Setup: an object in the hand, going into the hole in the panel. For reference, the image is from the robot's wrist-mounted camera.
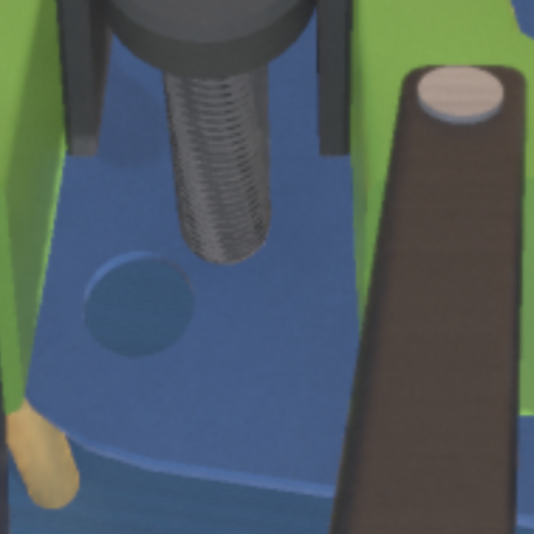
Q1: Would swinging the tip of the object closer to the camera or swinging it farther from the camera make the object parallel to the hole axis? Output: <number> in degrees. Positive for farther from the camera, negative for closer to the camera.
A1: -1
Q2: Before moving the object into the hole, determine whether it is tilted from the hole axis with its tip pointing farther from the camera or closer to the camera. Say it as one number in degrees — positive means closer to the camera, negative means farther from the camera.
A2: -1
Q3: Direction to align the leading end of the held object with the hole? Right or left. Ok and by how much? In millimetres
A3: 8 mm left
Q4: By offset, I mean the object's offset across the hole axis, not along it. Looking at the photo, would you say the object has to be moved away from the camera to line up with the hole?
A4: No
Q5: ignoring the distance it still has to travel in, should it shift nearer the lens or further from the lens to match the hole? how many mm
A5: nearer the lens, 5 mm
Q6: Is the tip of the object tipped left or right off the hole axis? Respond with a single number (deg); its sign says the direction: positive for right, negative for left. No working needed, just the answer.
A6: -1
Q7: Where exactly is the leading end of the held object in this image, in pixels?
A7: (225, 223)
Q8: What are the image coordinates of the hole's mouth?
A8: (138, 303)
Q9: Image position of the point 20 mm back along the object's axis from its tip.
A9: (218, 118)
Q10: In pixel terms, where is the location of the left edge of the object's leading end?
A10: (181, 231)
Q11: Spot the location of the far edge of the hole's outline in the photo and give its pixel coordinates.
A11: (131, 252)
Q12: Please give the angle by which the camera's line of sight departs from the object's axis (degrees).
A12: 24
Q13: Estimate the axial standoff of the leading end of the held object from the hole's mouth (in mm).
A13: 3
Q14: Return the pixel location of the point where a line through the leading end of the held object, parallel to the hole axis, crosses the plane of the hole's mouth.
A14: (226, 236)
